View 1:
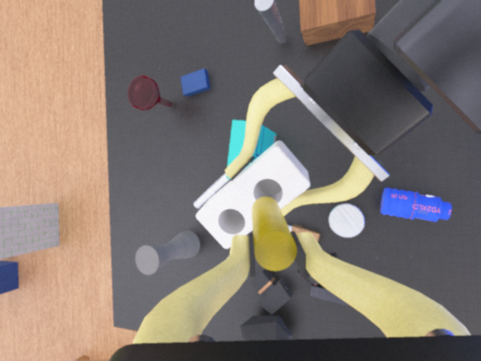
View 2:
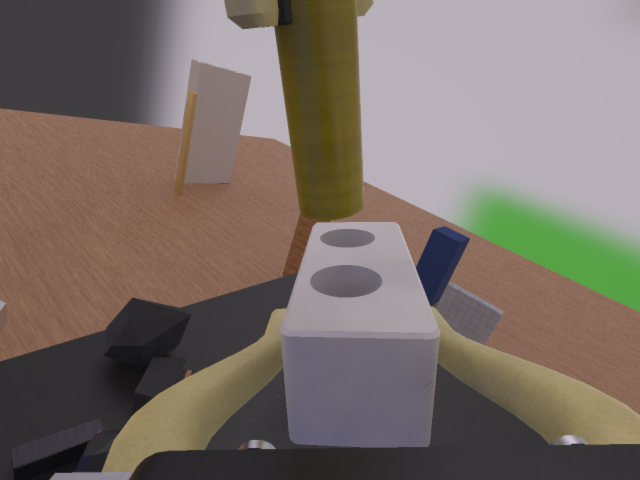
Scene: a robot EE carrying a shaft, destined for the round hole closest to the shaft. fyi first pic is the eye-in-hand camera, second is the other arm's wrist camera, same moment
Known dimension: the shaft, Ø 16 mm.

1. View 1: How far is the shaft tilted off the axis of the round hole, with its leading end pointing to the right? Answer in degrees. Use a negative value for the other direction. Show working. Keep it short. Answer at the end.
Leading end at (265, 210)
50 mm back along its center line: (274, 248)
If it were straight, that would be at (252, 257)
The difference has a component of 18.5 px to the right
At about 2.61 px/mm, that's 18.5 / 2.61 = 7.1 mm
Its rear end leans asin(7.1 / 50) = 8° that way, so its leading end points to the left
Answer: -8
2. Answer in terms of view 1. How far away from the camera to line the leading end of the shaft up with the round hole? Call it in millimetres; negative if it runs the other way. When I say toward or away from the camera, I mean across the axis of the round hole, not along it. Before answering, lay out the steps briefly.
View 1: leading end at (265, 210), round hole at (267, 192)
View 2: leading end at (331, 205), round hole at (345, 279)
Let g be the gap along the axis, d the offset away from view 1's camera, and s the offset to the right in view 1
s ≈ 1.5 mm
In view 1 it looks 9.7 mm out along the axis: 0.32 g + 0.95 d - 0.01 s = 9.7
In view 2 it looks 18.2 mm out along the axis: 0.9 g + 0.38 d - 0.24 s = 18.2
Solving: g = 19.0 mm, d = 3.8 mm
Answer: -3.8
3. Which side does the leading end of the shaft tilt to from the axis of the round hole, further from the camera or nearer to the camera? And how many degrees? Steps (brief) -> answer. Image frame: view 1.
Leading end at (265, 210)
50 mm back along its center line: (274, 248)
If it were straight, that would be at (252, 257)
The difference has a component of 14.6 px nearer to the camera
At about 2.27 px/mm, that's 14.6 / 2.27 = 6.4 mm
Its rear end leans asin(6.4 / 50) = 7° that way, so its leading end points further from the camera
Answer: further, 7 degrees
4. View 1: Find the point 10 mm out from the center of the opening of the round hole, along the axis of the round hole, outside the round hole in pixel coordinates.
(266, 198)
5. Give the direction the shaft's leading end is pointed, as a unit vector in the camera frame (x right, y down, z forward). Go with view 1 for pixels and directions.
[0.02, -0.18, 0.98]
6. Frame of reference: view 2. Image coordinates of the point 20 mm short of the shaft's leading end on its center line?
(324, 121)
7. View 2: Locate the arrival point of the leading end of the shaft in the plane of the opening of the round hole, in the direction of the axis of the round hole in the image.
(333, 275)
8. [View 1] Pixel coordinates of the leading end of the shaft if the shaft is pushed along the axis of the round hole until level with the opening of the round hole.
(268, 199)
